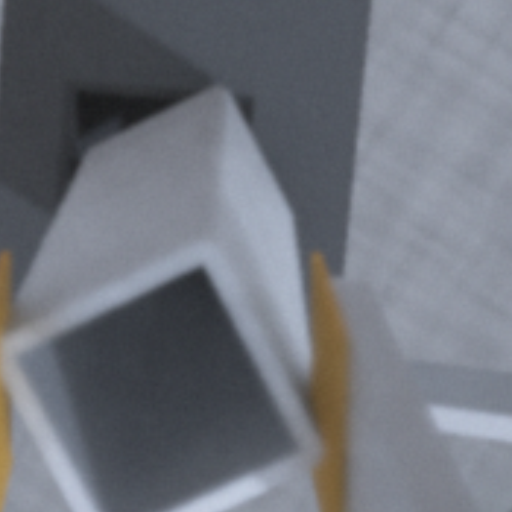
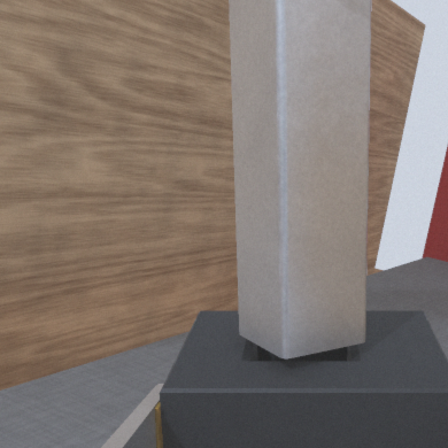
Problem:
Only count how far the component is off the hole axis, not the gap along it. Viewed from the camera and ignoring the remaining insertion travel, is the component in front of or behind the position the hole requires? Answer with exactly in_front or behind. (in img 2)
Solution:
in_front
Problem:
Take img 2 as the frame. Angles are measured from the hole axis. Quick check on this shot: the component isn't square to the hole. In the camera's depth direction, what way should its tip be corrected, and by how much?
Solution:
Away from the camera, 3°
